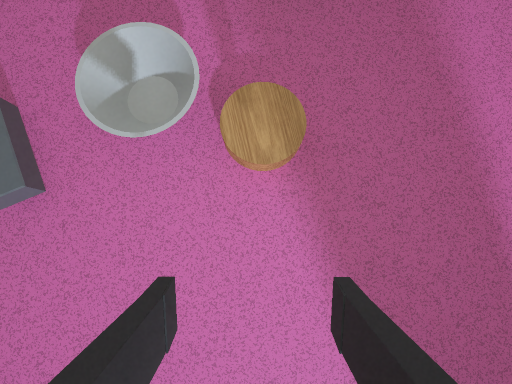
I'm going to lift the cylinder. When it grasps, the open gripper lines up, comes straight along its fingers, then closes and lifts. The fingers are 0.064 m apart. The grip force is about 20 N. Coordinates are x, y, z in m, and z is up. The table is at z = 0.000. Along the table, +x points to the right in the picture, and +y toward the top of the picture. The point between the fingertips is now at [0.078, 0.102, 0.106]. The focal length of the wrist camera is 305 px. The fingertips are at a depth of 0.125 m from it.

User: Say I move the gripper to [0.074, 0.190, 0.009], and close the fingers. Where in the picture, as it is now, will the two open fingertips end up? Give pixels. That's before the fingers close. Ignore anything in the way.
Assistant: [206, 158] and [289, 159]

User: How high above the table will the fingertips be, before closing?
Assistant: 0.009 m

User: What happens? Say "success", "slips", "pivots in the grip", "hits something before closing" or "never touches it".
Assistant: hits something before closing
